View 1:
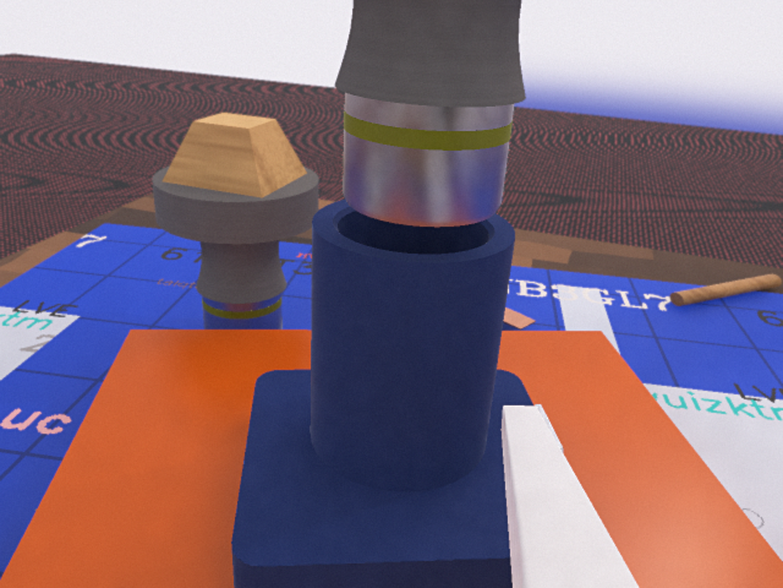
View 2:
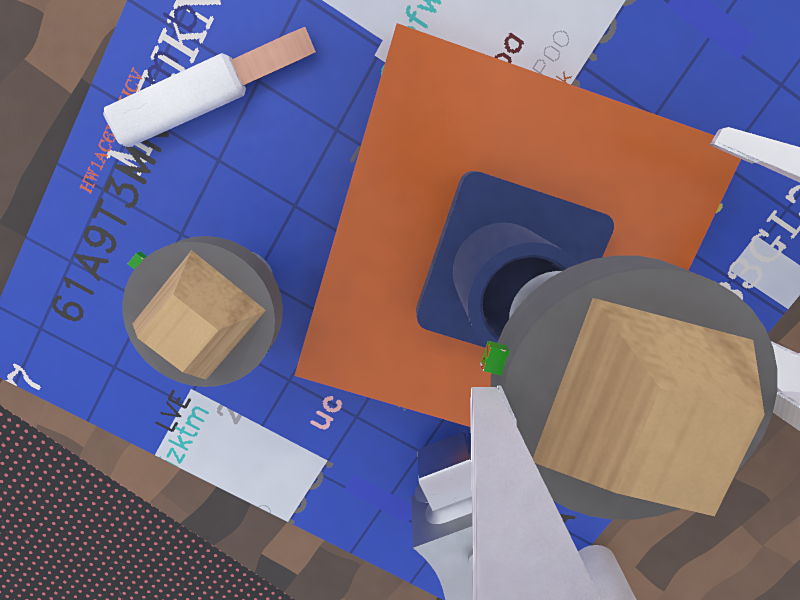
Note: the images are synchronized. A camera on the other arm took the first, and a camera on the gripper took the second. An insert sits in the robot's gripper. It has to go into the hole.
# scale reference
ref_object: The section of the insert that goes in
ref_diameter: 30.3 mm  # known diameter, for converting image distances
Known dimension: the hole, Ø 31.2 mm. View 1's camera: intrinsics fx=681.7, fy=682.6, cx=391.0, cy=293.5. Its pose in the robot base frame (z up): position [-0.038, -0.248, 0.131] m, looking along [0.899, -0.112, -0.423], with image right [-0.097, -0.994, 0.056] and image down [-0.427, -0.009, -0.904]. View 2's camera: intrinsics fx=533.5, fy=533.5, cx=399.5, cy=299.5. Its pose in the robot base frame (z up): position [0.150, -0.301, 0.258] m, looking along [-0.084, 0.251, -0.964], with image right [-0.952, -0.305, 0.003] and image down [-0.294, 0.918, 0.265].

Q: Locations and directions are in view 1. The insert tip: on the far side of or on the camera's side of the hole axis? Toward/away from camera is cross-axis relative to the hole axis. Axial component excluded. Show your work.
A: View 1: tip at (421, 201), hole at (413, 223)
View 2: tip at (554, 315), hole at (529, 303)
Let g be the gap along the axis, d the offset away from view 1's camera, and s the offset to the right in view 1
s ≈ 1.2 mm
In view 1 it looks 4.4 mm out along the axis: 0.95 g + 0.33 d = 4.4
In view 2 it looks 8.1 mm out along the axis: 0.36 g - 0.87 d - 0.34 s = 8.1
Solving: g = 7.0 mm, d = -6.9 mm
Final answer: Camera's side
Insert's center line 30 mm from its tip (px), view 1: (434, 34)
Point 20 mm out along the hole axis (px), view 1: (421, 125)
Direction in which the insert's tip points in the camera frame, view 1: [-0.06, 0.90, 0.42]
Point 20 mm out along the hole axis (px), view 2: (545, 321)
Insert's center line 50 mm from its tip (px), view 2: (615, 378)
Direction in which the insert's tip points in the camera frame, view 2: [0.00, -0.27, 0.96]
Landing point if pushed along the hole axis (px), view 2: (548, 309)
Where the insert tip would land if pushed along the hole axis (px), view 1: (418, 235)

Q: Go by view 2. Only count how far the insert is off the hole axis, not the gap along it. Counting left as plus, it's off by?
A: -6.7 mm

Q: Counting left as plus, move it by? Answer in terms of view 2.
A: 6.7 mm
